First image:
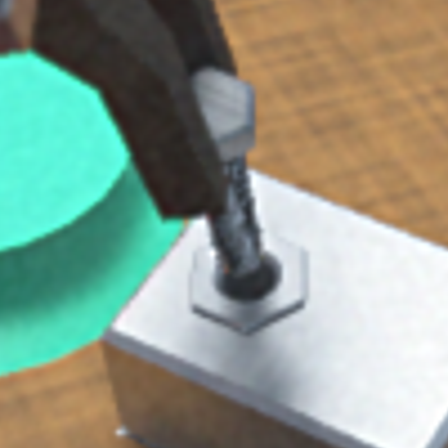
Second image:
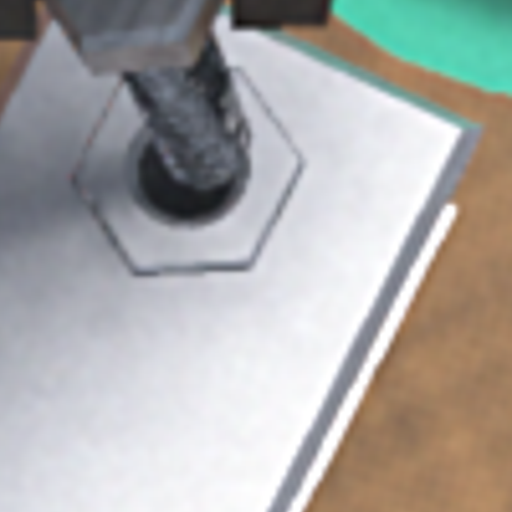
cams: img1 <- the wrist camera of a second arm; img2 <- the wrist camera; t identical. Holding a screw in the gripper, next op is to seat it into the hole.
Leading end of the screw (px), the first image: (239, 254)
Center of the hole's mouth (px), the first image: (247, 275)
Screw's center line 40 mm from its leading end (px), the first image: (208, 113)
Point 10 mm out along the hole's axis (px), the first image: (241, 235)
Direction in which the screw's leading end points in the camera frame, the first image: [0.02, 0.50, 0.87]
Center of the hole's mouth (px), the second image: (187, 167)
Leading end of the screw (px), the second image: (206, 144)
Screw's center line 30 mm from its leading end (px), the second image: (152, 17)
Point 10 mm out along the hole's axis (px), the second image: (188, 130)
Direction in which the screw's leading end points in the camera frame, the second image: [0.20, 0.10, 0.97]
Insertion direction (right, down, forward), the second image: [0.05, 0.10, 0.99]
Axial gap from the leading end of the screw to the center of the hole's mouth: 0.003 m
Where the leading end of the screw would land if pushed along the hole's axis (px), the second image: (205, 155)
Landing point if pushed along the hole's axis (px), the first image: (241, 267)

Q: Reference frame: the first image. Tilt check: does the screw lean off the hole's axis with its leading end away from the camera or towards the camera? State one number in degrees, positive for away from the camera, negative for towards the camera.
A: 9

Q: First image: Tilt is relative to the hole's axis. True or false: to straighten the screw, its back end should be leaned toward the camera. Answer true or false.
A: false

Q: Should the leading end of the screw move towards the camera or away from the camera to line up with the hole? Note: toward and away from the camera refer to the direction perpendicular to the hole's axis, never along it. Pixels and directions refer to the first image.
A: Towards

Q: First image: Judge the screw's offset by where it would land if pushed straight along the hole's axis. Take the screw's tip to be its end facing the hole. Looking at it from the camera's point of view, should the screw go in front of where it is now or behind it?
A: front

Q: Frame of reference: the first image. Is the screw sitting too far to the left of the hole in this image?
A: Yes

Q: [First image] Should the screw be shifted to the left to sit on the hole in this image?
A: No

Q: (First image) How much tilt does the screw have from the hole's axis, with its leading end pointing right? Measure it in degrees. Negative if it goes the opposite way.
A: 2

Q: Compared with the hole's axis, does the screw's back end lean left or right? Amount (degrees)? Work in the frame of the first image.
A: Left, 2°

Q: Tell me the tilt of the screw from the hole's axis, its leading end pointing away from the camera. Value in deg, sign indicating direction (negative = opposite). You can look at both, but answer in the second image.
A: 1

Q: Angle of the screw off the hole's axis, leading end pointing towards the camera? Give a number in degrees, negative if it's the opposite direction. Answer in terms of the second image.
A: -1
